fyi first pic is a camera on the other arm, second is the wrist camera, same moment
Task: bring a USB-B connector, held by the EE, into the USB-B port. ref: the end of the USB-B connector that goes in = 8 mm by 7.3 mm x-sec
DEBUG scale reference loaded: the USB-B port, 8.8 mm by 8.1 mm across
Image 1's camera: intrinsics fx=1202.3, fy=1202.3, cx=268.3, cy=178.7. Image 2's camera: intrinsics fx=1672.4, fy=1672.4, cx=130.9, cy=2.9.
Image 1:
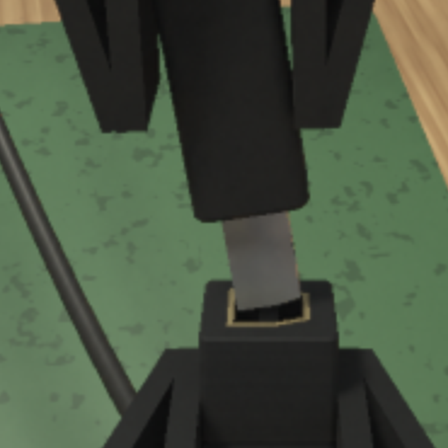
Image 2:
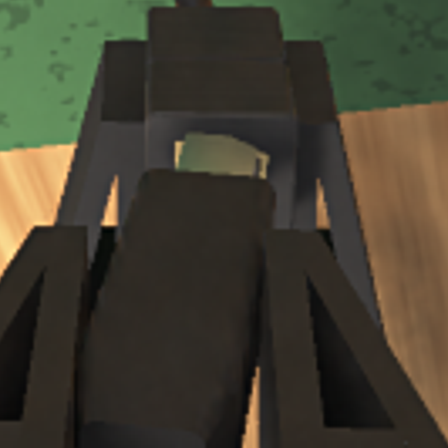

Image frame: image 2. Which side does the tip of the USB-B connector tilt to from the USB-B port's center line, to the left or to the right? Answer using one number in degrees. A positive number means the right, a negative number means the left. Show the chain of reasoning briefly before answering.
Tip at (221, 169)
30 mm back along its center line: (179, 332)
If it were straight, that would be at (234, 334)
The difference has a component of 55.0 px to the left
At about 11.73 px/mm, that's 55.0 / 11.73 = 4.7 mm
Its back end leans asin(4.7 / 30) = 9° that way, so its tip points to the right
=> +9
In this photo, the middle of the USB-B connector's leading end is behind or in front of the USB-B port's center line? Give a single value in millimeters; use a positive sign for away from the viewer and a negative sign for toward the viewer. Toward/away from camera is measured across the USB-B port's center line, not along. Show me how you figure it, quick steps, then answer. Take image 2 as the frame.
Image 2: tip at (221, 169), USB-B port at (220, 185)
Image 1: tip at (269, 293), USB-B port at (268, 306)
Let g be the gap along the axis, d the offset away from image 2's camera, and s the offset to the right in image 2
s ≈ 0.3 mm
In image 2 it looks -1.6 mm out along the axis: 0.48 g + 0.88 d = -1.6
In image 1 it looks 1.6 mm out along the axis: 0.91 g - 0.42 d + 0.04 s = 1.6
Solving: g = 0.7 mm, d = -2.2 mm
=> -2.2
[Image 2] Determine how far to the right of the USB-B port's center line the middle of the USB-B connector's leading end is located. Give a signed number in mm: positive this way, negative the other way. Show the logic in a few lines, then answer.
Tip at (221, 169), USB-B port at (220, 185)
Gap along the axis ≈ 0.7 mm
Pushed straight in, it lands at (221, 166)
Its miss has a component of 2.7 px to the right
Scale that way ≈ 9.77 px/mm
Offset = 2.7 / 9.77 = 0.3 mm
=> +0.3
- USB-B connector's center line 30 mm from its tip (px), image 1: (226, 45)
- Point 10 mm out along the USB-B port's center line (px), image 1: (268, 226)
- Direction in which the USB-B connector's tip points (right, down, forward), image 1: [0.16, 0.93, 0.33]
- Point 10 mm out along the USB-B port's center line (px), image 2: (224, 234)
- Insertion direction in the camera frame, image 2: [0.01, -0.38, 0.93]
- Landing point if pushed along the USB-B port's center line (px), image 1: (269, 298)
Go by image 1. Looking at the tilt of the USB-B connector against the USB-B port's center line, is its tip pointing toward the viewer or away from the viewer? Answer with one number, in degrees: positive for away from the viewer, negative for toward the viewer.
0
